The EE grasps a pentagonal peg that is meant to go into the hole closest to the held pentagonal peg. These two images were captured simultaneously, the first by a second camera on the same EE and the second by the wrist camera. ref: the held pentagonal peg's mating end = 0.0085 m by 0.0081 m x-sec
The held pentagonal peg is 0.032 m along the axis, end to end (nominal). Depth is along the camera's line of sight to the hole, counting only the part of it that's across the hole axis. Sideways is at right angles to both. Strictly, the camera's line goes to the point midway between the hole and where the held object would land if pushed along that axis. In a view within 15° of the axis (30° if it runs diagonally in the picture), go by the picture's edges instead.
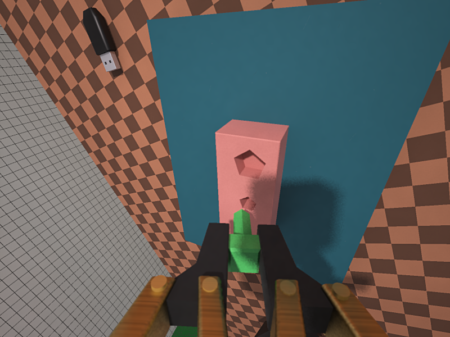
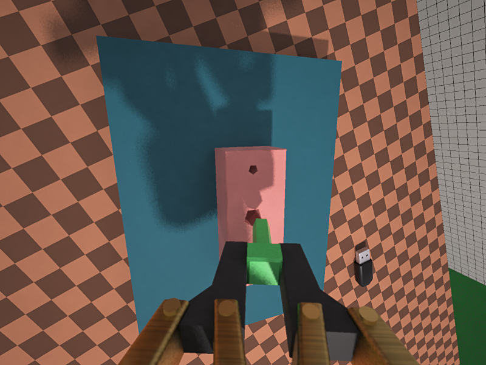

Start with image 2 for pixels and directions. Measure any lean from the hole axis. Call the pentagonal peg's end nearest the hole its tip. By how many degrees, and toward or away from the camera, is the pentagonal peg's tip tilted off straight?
8 degrees, away from the camera.

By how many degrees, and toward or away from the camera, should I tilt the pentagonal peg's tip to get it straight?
8 degrees, toward the camera.

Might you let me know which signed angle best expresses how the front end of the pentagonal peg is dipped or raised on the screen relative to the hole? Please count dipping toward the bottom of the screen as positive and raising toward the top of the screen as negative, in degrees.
-22°
